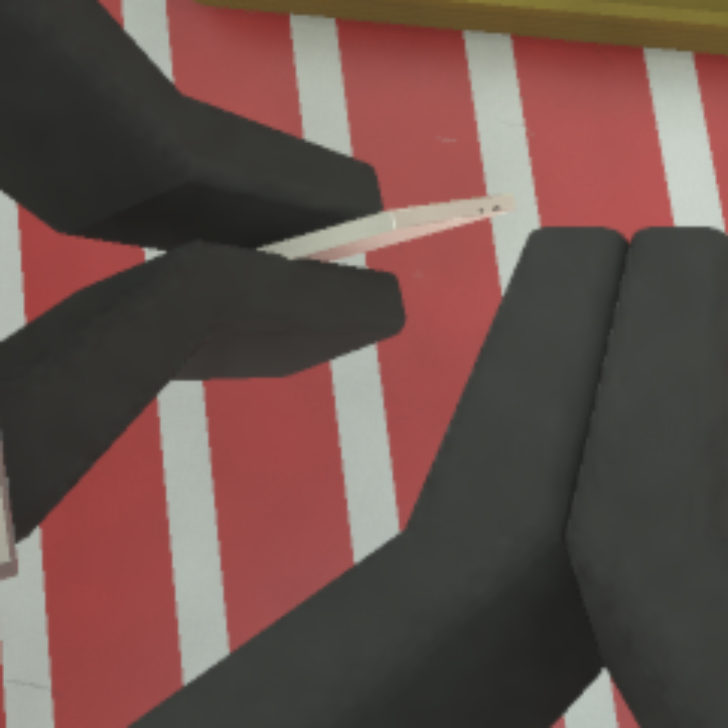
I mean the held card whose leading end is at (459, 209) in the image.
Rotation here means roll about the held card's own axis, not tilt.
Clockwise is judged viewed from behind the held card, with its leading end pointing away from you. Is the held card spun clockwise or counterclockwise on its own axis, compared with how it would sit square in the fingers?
Clockwise
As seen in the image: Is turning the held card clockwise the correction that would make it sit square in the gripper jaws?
Yes
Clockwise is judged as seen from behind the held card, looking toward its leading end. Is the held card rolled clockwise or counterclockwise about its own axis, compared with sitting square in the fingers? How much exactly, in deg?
Clockwise, 15 degrees
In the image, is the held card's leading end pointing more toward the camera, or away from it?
Toward
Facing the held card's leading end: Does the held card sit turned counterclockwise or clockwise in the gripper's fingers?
Counterclockwise
